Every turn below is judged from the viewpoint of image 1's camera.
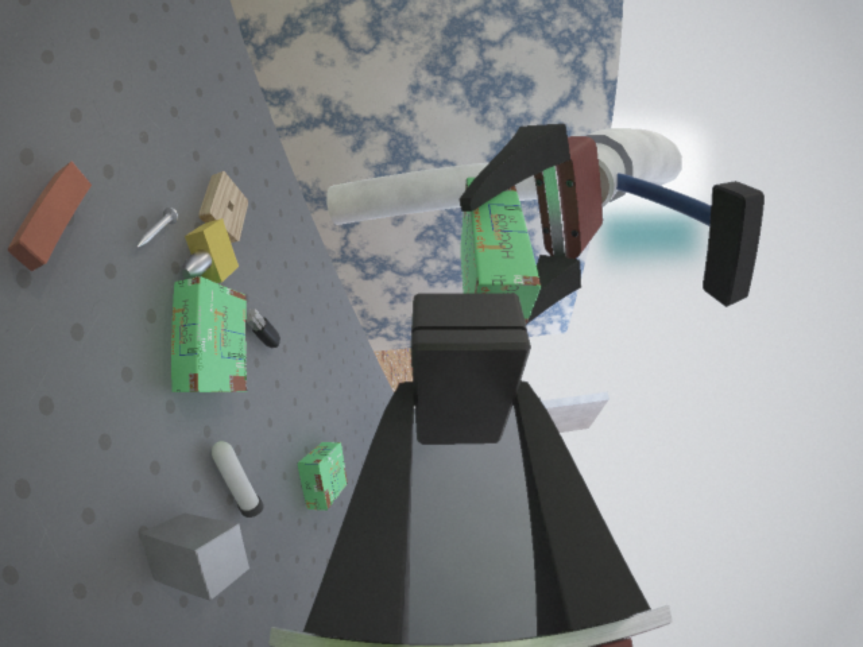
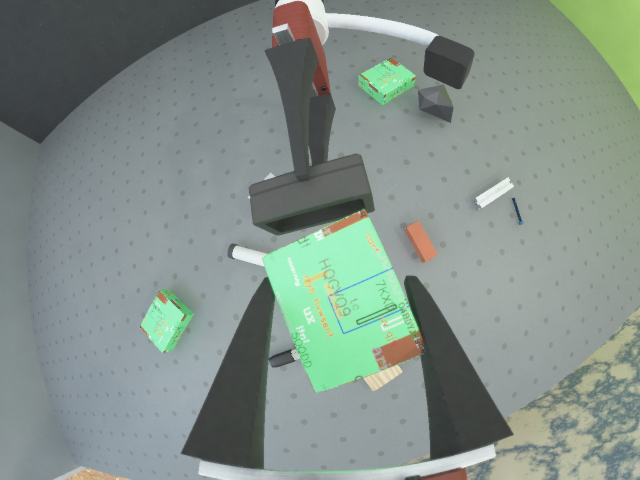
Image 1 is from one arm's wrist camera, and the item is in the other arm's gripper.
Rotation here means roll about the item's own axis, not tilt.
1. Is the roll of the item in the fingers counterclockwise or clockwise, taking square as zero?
Clockwise
